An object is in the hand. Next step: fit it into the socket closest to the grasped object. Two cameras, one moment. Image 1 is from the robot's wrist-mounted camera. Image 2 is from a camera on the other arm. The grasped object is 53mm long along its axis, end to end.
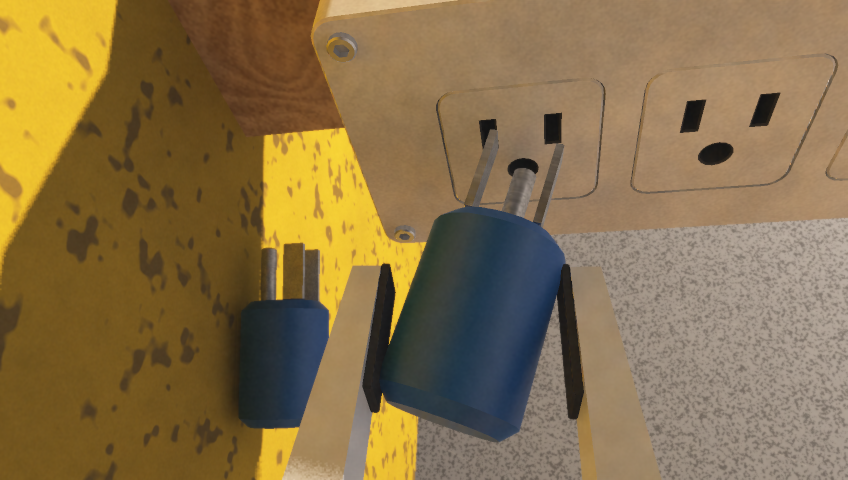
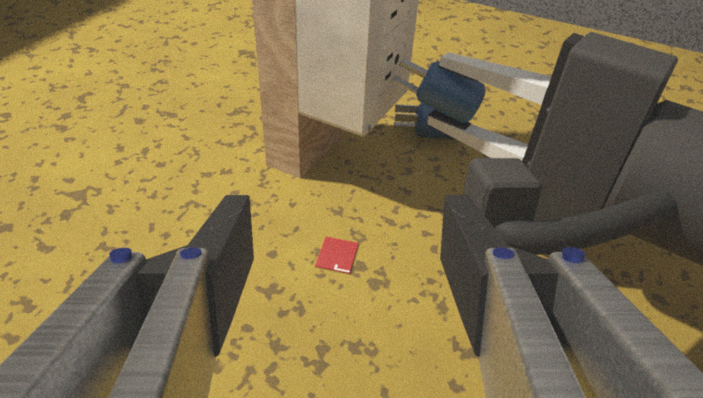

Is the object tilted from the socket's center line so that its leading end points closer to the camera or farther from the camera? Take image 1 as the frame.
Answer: Closer
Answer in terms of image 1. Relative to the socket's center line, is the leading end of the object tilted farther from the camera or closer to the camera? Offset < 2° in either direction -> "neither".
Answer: Closer
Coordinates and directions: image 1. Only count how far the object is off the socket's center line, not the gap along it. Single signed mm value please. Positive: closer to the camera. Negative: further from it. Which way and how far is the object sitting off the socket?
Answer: 2.6
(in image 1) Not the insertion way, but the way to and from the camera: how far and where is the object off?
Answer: 2.6 mm too close to the camera
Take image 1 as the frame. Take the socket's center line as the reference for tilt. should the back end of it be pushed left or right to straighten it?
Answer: right
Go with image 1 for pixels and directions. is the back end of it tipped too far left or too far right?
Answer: left
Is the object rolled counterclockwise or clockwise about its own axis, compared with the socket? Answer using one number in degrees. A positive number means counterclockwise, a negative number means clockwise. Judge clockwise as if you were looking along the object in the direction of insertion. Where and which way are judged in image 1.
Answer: -4.7
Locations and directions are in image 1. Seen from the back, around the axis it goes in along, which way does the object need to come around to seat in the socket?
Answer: Counterclockwise
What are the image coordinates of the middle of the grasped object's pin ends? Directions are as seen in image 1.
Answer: [526, 158]
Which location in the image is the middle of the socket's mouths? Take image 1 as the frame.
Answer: [521, 149]
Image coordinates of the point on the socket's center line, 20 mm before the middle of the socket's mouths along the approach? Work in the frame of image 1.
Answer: [526, 226]
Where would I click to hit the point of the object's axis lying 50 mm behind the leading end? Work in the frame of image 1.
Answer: [448, 402]
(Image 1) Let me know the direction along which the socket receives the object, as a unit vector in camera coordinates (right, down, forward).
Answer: [0.06, -0.81, 0.58]
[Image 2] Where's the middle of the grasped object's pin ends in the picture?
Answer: [398, 65]
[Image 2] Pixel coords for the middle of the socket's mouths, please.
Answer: [392, 63]
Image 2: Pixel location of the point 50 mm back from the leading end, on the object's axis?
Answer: [472, 103]
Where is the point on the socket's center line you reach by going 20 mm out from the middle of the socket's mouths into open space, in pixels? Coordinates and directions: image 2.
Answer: [422, 72]
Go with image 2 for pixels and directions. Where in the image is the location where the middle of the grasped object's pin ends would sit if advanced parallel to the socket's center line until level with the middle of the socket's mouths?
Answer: [390, 63]
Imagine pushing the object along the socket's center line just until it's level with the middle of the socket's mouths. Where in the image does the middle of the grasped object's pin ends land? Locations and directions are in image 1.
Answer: [525, 140]
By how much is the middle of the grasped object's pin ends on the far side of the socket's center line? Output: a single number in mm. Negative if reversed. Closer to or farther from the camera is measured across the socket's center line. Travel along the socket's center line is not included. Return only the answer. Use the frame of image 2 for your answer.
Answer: -2.7
